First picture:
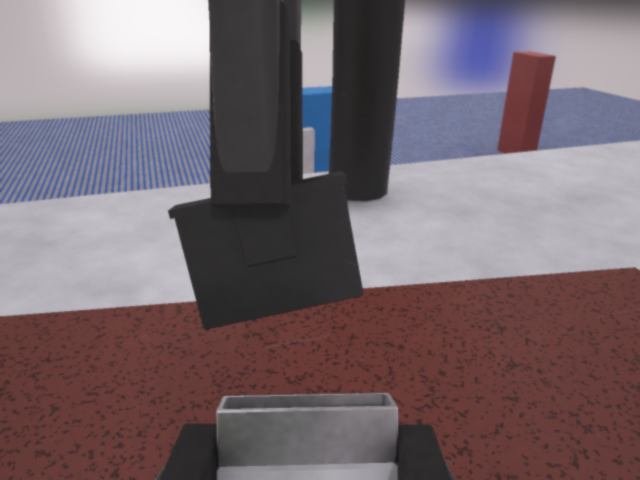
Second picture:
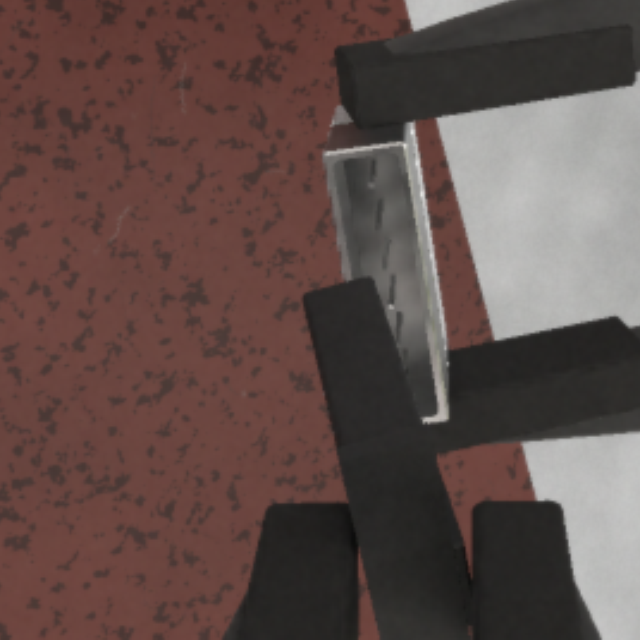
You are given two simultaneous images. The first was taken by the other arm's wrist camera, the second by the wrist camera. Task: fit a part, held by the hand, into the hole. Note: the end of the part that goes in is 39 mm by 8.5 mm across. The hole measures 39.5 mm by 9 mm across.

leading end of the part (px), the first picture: (284, 307)
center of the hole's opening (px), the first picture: (307, 401)
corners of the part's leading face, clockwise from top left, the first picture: (207, 317), (359, 285), (364, 296), (203, 330)
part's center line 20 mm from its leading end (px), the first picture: (266, 228)
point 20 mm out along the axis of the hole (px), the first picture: (306, 318)
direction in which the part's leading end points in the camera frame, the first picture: [0.19, 0.96, 0.22]
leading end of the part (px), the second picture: (364, 414)
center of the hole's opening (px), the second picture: (387, 291)
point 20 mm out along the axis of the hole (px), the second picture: (380, 361)
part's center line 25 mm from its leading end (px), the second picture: (408, 569)
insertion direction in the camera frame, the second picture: [-0.02, -0.24, 0.97]
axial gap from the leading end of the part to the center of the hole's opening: 22.3 mm
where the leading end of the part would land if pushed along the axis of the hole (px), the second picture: (374, 330)
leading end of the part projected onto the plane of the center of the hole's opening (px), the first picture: (284, 398)

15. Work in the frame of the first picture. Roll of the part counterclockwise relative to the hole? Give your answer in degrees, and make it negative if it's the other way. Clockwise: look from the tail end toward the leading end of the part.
1.3

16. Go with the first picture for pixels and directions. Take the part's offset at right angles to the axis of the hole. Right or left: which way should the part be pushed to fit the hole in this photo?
It should be pushed to the right.

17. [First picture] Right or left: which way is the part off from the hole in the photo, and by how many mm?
Left, 5.5 mm

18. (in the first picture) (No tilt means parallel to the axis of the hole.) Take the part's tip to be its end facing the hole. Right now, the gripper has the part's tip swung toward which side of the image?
Right

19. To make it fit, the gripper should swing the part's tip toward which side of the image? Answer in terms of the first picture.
Left

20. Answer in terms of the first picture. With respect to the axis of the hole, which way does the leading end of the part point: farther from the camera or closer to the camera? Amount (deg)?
farther, 12.3 deg

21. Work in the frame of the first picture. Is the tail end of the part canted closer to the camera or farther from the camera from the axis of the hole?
closer

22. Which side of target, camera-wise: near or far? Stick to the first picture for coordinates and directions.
Far.

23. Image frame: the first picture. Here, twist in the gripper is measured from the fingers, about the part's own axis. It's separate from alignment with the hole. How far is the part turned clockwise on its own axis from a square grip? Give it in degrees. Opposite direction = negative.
-8.0

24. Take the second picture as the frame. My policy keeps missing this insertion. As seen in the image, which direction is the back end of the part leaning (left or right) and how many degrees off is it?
Right, 14.5 degrees

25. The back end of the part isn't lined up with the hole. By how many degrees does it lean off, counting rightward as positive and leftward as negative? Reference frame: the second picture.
+14.5°
